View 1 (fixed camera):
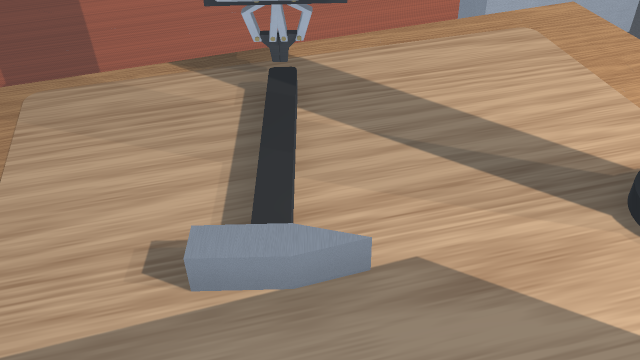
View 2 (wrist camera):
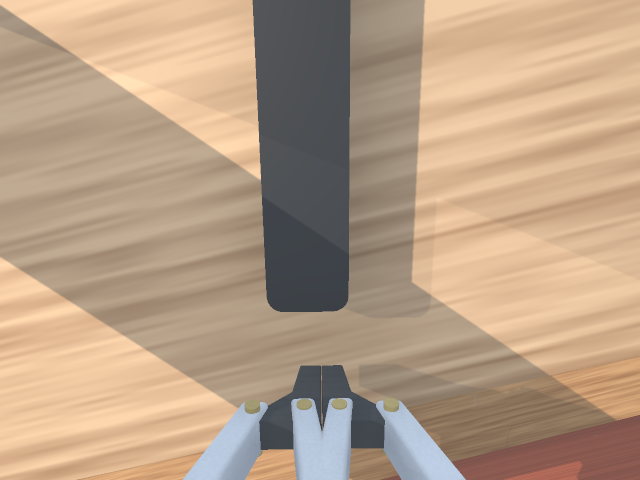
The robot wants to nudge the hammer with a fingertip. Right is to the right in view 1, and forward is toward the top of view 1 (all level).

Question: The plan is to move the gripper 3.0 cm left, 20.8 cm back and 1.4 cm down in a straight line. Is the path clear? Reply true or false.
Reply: false
